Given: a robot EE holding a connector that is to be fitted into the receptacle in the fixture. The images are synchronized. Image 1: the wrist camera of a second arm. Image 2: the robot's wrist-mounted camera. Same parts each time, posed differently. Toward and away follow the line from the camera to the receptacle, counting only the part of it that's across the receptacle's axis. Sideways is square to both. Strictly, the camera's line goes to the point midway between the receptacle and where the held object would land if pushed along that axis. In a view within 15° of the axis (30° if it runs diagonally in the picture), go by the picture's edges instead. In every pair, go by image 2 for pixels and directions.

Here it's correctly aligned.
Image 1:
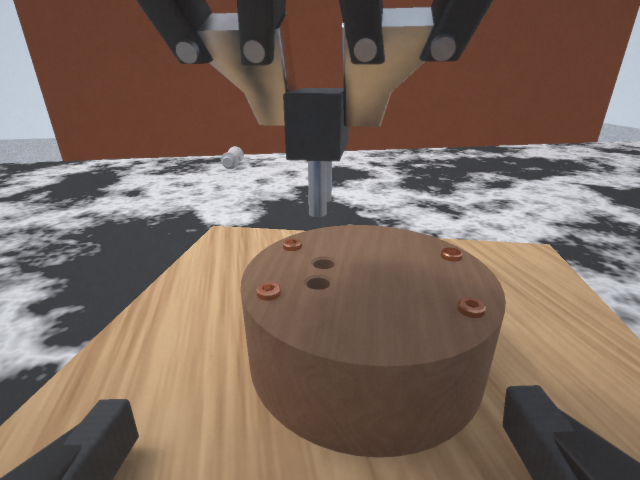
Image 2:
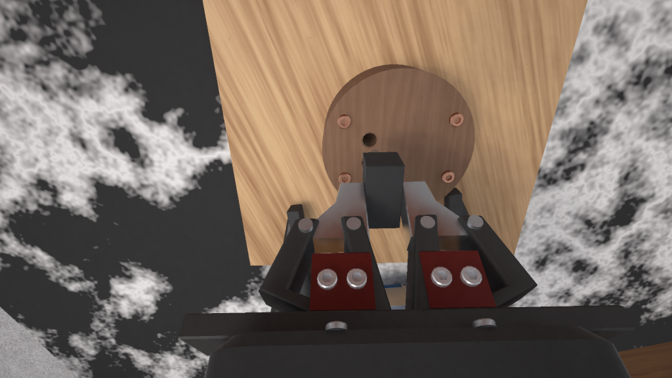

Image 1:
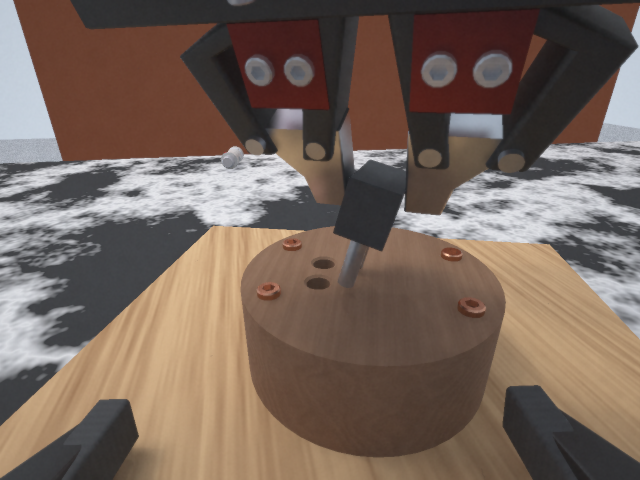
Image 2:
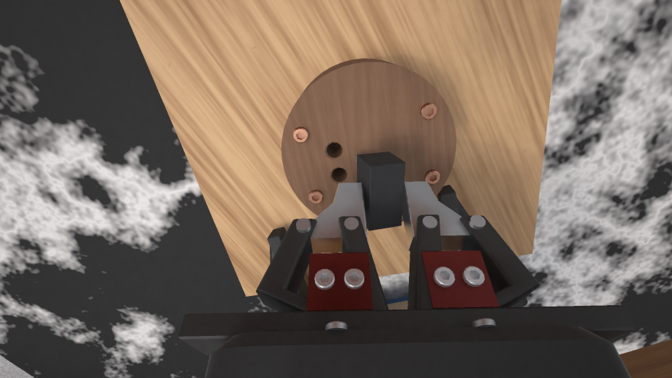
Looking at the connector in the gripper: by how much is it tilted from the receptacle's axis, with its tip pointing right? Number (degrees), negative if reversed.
-15
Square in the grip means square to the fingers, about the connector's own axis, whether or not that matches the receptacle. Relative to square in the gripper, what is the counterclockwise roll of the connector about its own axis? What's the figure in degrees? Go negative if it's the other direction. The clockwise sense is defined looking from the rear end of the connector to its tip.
0
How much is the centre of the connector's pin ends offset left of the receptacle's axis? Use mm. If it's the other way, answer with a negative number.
-9.8
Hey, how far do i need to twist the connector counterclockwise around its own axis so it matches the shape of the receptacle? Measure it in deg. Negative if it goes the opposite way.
10
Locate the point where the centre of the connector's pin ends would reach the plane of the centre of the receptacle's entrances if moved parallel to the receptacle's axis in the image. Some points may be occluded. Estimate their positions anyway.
[359, 168]

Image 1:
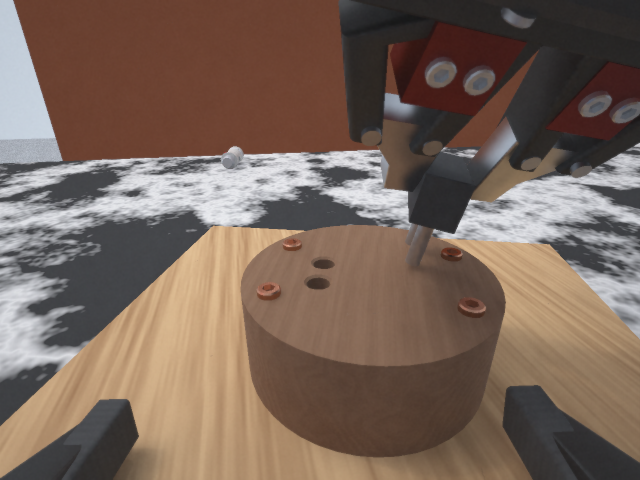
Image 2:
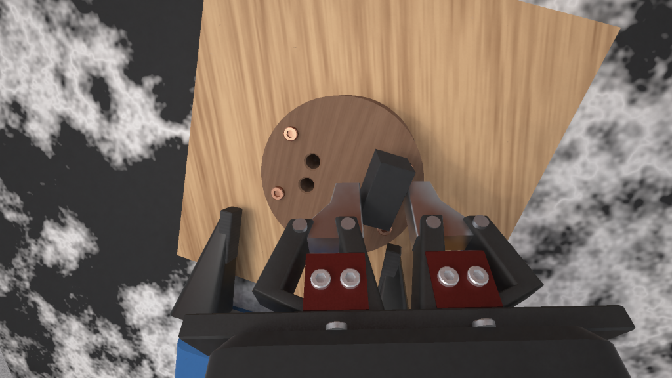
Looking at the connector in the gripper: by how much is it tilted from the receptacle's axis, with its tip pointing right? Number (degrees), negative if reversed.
-10
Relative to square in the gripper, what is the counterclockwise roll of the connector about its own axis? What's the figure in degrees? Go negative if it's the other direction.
-18
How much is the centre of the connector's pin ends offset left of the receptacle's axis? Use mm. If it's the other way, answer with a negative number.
-30.9
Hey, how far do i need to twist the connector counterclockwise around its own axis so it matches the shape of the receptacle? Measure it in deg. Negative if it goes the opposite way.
2
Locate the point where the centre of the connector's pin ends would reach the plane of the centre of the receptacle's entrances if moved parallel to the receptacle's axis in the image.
[375, 166]

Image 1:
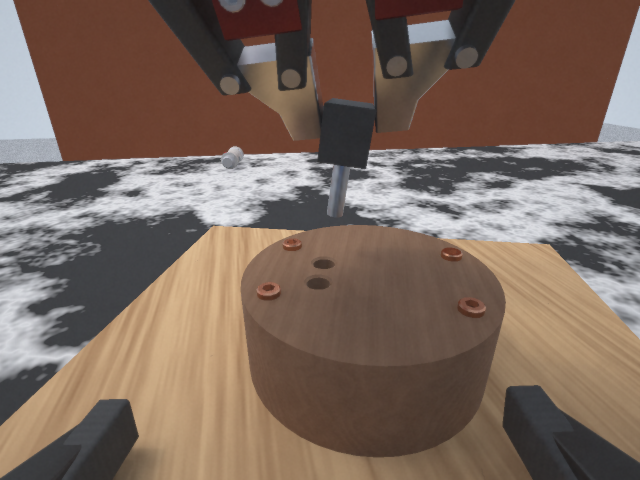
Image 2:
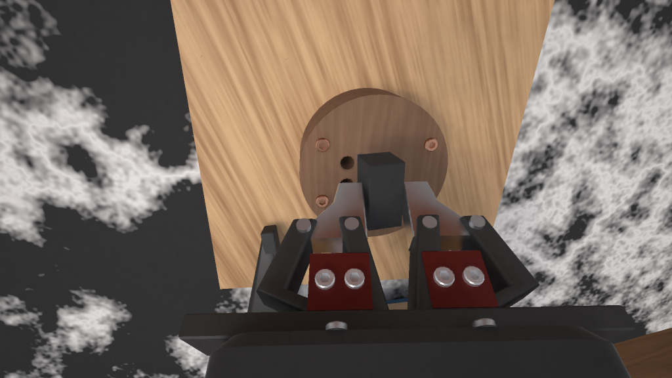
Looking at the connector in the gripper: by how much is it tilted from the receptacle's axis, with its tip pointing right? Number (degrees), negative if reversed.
-7
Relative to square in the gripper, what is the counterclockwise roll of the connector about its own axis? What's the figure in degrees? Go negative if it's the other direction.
0
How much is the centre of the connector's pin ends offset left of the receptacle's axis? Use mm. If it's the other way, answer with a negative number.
-6.7
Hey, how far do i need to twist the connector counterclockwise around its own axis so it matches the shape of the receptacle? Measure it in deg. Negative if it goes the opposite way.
-3
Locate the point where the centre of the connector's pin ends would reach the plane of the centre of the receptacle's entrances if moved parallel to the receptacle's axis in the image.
[354, 158]

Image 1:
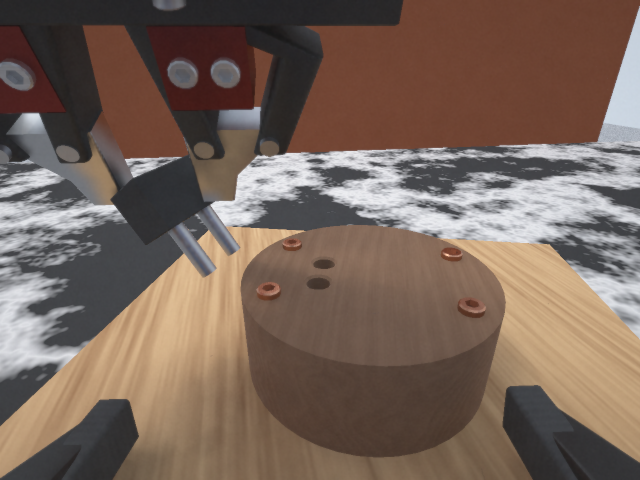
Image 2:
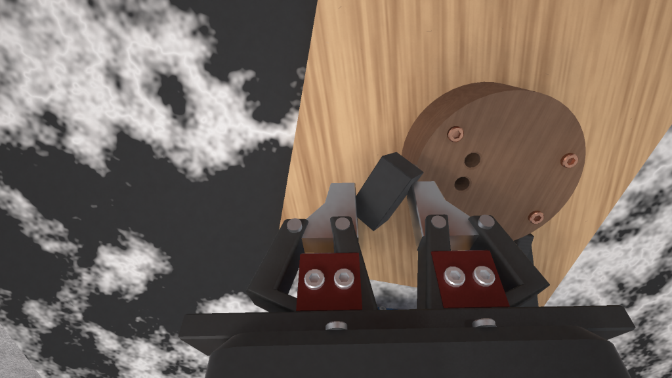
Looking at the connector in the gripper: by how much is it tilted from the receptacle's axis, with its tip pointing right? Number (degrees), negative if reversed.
31
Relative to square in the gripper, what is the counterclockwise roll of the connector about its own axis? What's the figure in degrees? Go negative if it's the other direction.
-33
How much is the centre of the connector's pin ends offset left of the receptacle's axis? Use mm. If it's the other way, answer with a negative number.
29.6
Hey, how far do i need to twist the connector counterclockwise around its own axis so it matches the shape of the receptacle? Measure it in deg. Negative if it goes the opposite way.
16
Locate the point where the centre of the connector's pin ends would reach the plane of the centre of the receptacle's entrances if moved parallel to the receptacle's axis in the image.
[402, 175]

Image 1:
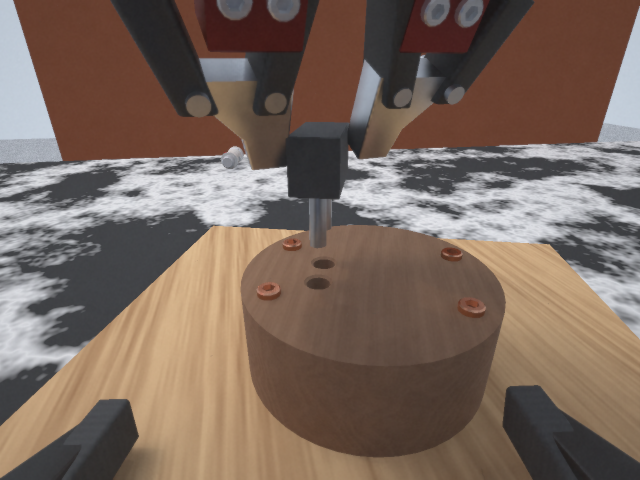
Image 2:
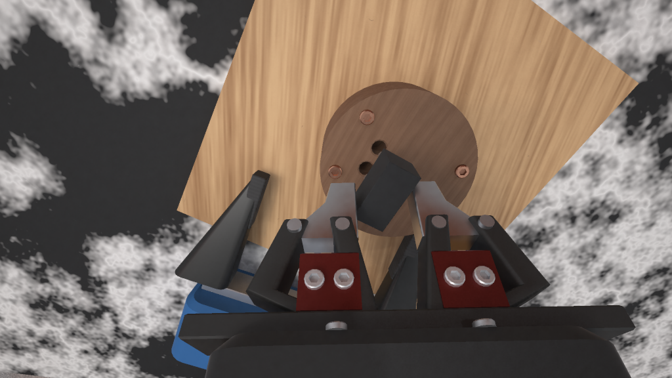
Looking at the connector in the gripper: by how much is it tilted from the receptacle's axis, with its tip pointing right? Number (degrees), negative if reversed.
0
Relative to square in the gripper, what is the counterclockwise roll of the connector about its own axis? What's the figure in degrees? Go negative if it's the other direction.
-30
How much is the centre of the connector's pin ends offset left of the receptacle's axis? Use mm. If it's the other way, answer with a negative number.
-0.3
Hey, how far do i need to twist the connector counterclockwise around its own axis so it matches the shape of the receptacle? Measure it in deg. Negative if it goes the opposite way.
0
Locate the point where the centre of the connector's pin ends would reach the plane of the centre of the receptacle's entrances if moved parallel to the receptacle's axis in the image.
[372, 158]
